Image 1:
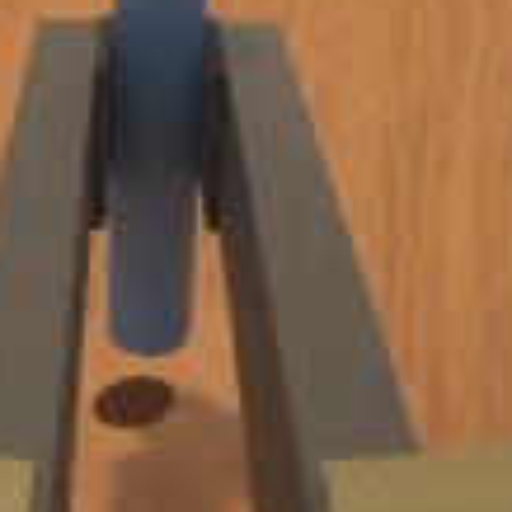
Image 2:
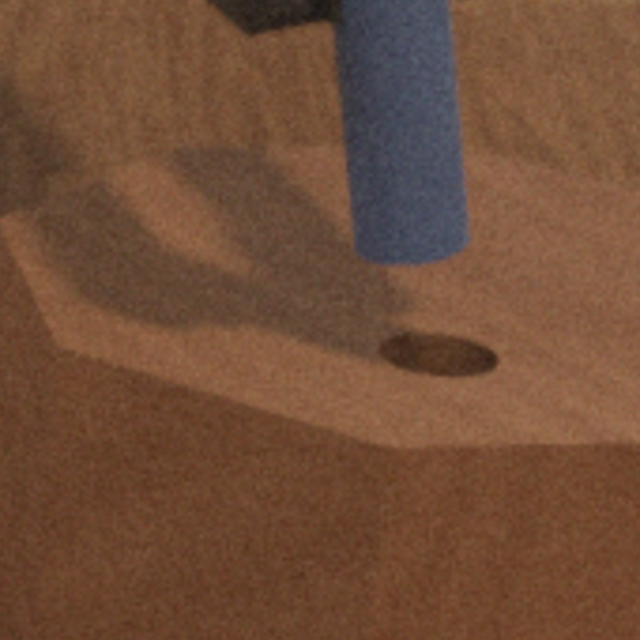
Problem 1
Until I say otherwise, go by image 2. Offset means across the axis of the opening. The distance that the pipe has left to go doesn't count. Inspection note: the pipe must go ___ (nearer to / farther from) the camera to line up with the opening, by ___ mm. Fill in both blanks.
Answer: Farther from, 2 mm

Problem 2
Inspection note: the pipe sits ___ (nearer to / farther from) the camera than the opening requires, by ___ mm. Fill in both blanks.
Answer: Nearer to, 2 mm

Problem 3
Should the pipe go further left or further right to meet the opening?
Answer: right

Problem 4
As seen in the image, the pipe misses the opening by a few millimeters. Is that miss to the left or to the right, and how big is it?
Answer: To the left, 4 mm

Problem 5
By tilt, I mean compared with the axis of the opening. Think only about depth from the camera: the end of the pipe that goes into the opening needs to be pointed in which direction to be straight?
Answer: Toward the camera

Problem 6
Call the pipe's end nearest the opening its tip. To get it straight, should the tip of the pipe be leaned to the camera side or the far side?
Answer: Lean it 4° to the camera side.

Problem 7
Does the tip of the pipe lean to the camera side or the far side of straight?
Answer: It leans to the far side, by 4°.

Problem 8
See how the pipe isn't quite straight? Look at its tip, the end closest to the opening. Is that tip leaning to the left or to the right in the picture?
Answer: Right

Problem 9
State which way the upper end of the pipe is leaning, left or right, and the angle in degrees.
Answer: Left, 11 degrees

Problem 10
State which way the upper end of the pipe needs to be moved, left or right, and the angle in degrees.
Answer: Right, 11 degrees
